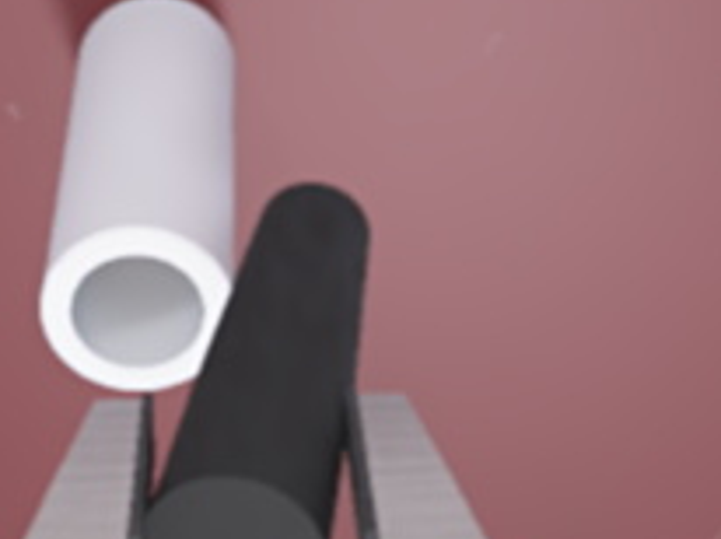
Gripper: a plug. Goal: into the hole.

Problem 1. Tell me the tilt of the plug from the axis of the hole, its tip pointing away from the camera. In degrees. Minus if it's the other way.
3
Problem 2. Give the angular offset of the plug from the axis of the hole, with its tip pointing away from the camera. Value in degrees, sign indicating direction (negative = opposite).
3
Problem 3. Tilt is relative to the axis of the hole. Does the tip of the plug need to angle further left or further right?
Further left
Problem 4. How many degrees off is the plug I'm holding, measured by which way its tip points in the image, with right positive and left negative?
9°
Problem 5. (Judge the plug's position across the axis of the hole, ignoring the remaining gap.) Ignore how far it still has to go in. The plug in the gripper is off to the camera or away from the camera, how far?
To the camera, 10 mm.
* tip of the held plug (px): (314, 232)
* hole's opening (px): (137, 312)
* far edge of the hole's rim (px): (138, 369)
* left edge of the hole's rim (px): (68, 311)
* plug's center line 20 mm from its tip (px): (283, 353)
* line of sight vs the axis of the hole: 33°
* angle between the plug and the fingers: 14°
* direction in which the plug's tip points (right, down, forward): [0.14, -0.38, 0.91]
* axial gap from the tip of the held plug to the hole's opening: 0.002 m
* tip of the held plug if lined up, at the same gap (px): (136, 326)
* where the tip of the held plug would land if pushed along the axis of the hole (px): (313, 219)
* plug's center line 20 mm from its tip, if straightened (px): (322, 366)
